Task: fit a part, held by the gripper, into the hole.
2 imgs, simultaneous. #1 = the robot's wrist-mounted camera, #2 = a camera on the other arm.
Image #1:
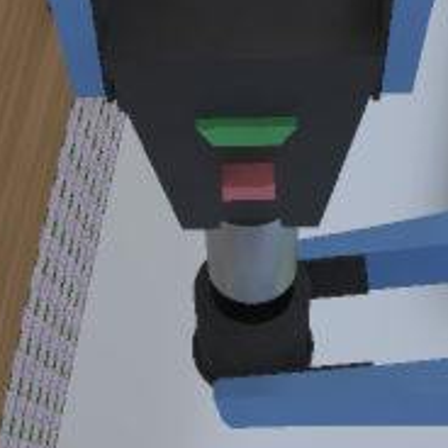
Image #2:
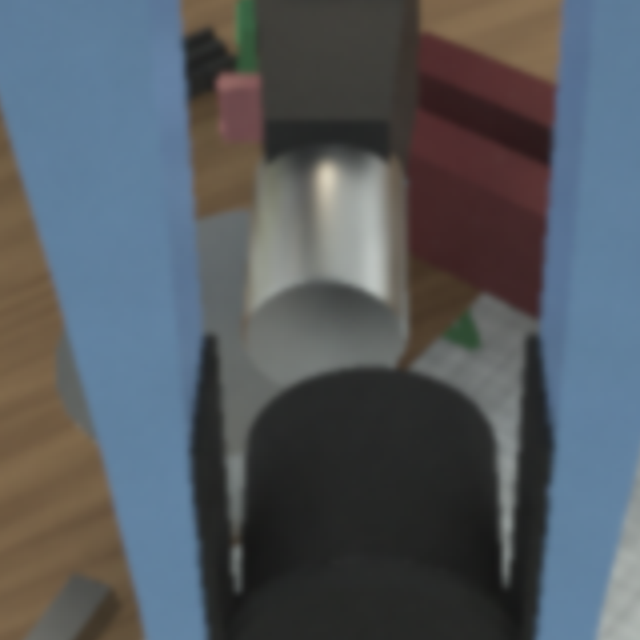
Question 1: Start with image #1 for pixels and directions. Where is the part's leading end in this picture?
(252, 266)

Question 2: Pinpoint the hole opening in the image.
(252, 288)

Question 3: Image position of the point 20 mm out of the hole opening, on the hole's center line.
(251, 230)

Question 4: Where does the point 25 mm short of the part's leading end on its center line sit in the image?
(249, 184)

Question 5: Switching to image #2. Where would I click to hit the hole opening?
(371, 452)

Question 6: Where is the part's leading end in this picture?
(324, 339)

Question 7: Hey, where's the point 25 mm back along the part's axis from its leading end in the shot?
(329, 182)

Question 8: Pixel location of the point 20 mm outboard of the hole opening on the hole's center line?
(371, 304)

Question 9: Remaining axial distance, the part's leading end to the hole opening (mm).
14.8 mm

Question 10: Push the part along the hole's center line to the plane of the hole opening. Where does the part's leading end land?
(321, 451)

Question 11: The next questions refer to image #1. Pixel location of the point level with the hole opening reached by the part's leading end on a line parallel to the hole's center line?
(253, 308)

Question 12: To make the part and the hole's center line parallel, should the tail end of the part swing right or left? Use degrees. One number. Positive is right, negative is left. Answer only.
1

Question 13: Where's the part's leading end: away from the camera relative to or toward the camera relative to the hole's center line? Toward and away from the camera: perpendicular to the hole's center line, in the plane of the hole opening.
Toward

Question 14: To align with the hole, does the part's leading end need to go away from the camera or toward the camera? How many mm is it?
4.5 mm away

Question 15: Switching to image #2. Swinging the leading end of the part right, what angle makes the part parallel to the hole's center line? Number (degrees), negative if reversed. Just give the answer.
0
